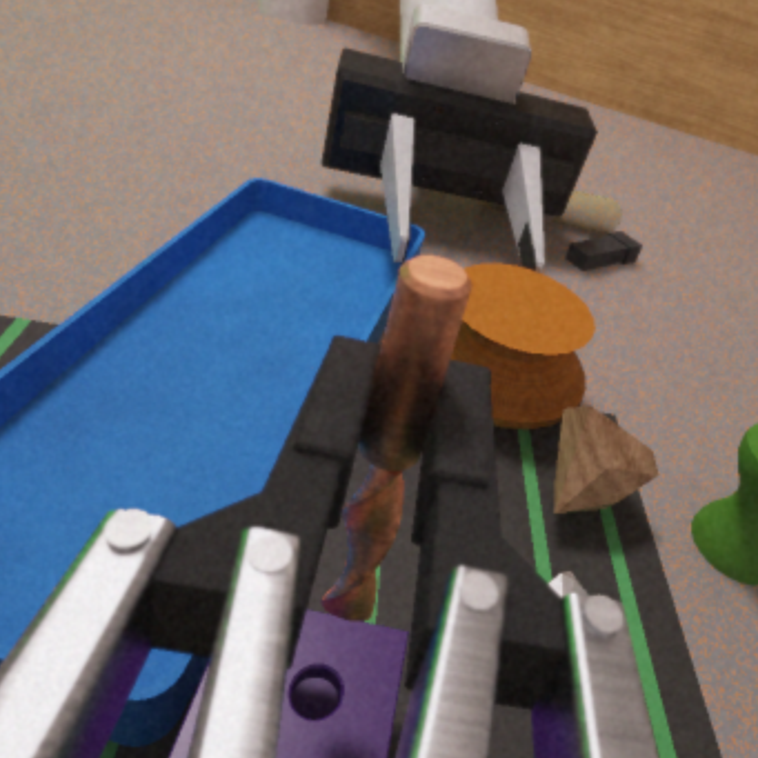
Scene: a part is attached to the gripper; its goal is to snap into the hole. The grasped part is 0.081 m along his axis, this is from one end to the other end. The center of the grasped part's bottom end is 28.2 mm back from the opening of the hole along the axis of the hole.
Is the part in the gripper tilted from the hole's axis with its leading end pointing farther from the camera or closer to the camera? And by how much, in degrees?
0.4 degrees closer

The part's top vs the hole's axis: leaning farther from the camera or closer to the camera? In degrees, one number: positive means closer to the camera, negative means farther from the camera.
-0.4

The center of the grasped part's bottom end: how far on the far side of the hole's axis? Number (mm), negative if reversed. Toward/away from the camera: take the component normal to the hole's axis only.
2.0

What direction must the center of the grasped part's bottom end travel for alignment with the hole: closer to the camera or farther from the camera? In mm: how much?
2.0 mm closer
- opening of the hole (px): [316, 691]
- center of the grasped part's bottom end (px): [346, 608]
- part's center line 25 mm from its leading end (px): [368, 527]
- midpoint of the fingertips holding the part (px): [404, 385]
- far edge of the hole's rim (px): [323, 666]
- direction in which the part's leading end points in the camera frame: [-0.26, 0.84, 0.48]
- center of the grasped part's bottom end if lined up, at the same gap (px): [335, 615]
